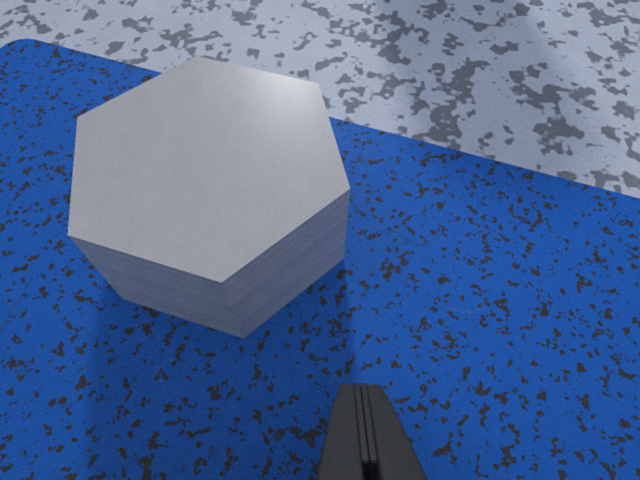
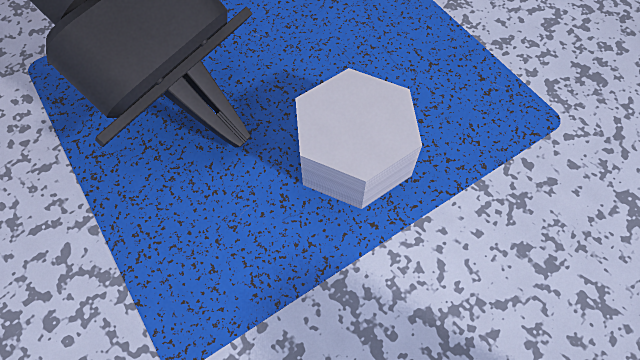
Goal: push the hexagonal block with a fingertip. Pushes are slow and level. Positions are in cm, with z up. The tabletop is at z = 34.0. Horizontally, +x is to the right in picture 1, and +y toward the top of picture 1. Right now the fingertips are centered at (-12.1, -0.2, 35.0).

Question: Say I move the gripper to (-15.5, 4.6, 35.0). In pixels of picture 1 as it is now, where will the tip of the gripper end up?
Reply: (241, 232)

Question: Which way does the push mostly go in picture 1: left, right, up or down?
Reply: up

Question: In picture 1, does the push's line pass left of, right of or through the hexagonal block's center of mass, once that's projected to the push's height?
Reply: Through it

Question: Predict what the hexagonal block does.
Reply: It slides along with almost no turn.
